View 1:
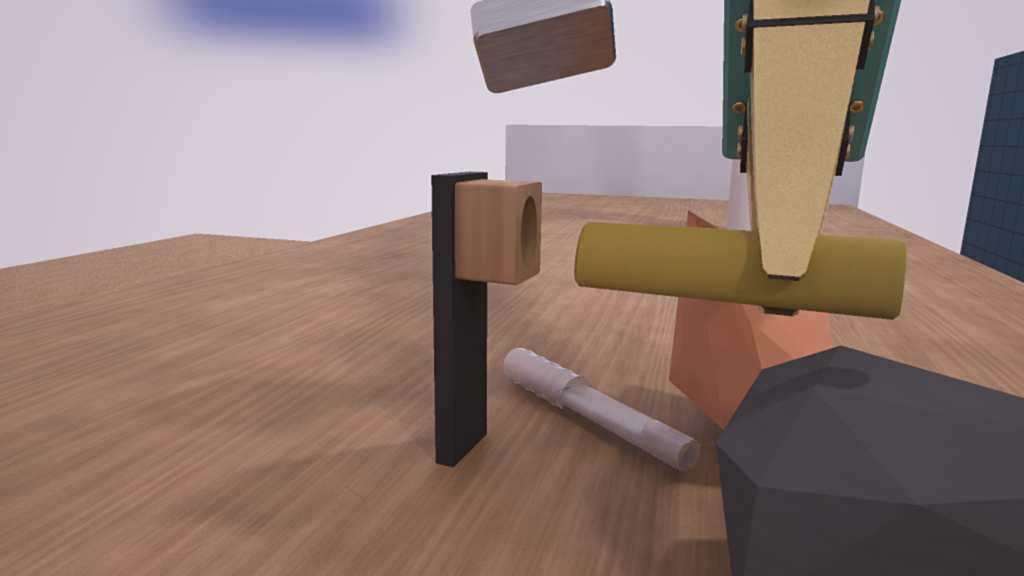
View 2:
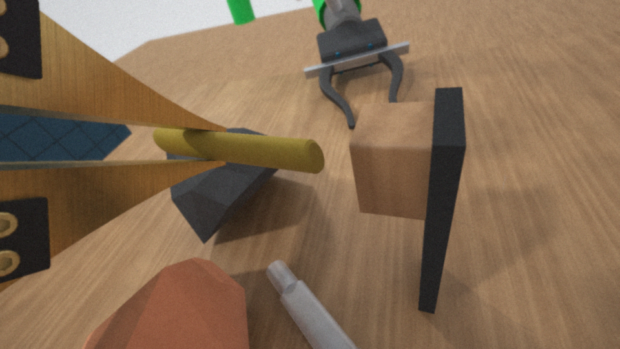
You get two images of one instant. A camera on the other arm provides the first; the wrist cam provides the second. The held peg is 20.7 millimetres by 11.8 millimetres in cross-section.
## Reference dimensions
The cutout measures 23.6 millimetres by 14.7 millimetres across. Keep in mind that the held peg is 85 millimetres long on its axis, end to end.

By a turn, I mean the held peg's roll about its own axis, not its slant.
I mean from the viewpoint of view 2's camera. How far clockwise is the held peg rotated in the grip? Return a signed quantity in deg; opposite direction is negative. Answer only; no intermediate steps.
25

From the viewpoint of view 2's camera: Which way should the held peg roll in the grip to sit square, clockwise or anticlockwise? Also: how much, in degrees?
25° anticlockwise

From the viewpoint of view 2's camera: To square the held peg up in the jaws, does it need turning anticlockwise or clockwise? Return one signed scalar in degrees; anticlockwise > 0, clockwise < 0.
25
